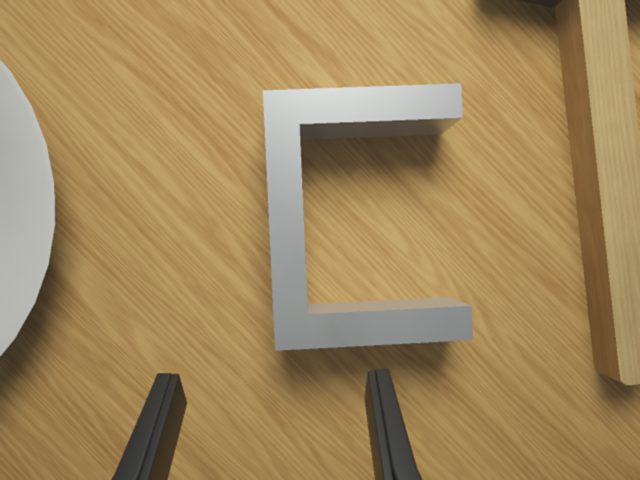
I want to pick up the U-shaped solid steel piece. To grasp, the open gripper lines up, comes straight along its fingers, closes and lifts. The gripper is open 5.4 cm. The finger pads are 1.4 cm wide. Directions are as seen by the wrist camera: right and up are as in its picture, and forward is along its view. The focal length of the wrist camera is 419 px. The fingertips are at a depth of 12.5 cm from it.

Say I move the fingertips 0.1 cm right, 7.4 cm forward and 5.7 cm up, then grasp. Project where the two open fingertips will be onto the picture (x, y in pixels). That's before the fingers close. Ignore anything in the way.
(236, 212) and (350, 211)

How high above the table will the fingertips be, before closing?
0.8 cm

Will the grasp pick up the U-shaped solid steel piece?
Yes

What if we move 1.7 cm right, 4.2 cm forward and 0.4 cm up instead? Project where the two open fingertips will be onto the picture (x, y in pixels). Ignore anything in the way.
(261, 339) and (396, 337)

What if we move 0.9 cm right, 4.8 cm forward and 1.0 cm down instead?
(242, 372) and (373, 369)

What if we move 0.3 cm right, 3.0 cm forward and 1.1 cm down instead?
(219, 389) and (365, 386)

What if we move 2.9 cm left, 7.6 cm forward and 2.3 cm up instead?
(175, 283) and (288, 282)

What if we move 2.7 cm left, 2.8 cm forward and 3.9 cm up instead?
(135, 253) and (284, 252)

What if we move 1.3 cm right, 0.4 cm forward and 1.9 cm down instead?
(229, 445) and (405, 441)

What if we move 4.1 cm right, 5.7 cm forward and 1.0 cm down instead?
(320, 364) and (444, 362)
